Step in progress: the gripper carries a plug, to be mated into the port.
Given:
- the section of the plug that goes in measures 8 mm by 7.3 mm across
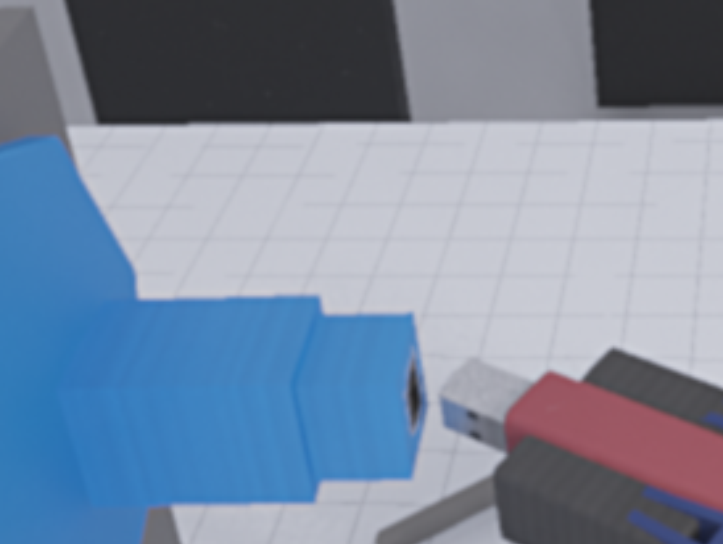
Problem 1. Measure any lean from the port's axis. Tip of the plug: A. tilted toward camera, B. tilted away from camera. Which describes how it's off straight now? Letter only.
B
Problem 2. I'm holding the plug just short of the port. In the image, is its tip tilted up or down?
Up
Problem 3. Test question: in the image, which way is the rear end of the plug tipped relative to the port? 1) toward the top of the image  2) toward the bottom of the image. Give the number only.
2
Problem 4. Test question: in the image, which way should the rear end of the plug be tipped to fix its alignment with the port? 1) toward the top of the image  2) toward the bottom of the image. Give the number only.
1
